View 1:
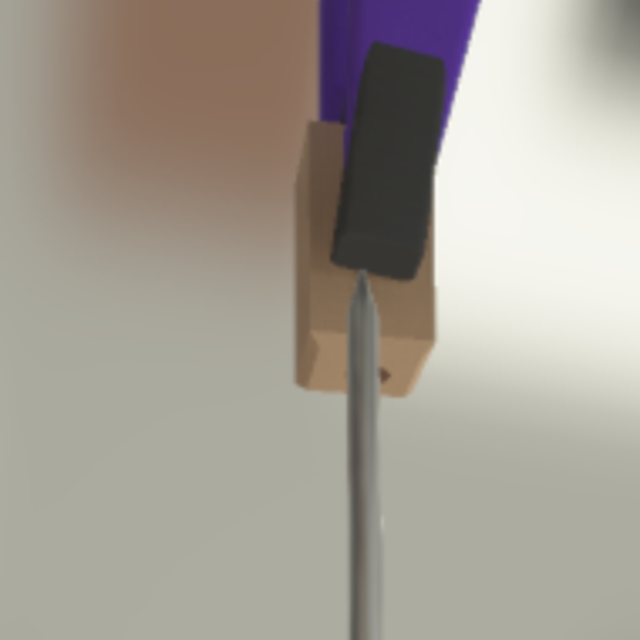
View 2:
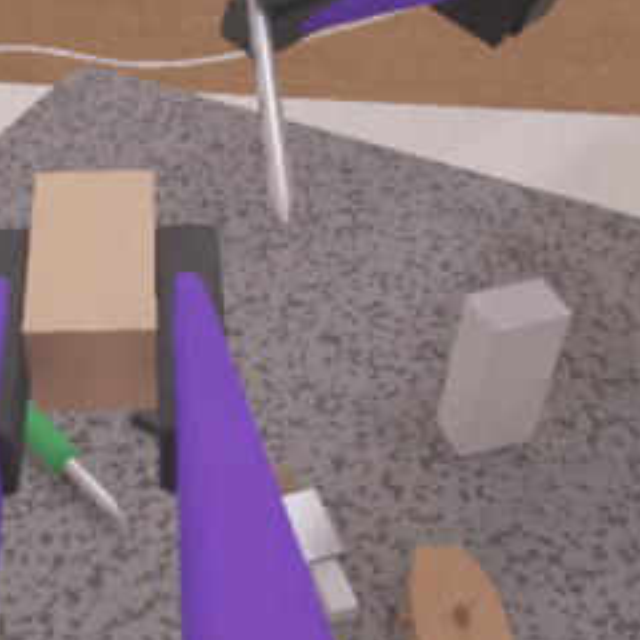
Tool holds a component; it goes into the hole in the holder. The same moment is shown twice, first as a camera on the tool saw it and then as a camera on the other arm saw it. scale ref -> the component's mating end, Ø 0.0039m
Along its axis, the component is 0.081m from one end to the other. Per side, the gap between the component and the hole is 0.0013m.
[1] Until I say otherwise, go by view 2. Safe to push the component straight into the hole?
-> No. Move the component 29.2 mm to the left and 6.8 mm toward the viewer. Then push it straight in.
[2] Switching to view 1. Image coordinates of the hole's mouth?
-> (367,375)
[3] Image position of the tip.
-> (362,270)
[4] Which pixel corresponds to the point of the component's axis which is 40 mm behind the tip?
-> (365,595)
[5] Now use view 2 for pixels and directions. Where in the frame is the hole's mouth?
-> (94,204)
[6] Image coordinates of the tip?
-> (285,224)
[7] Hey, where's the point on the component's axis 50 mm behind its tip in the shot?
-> (261,34)
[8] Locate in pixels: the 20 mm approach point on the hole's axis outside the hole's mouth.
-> (97,120)
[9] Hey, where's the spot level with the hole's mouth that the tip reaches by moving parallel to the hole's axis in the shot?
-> (285,226)
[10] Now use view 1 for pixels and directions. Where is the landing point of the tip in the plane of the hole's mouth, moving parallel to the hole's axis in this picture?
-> (362,267)
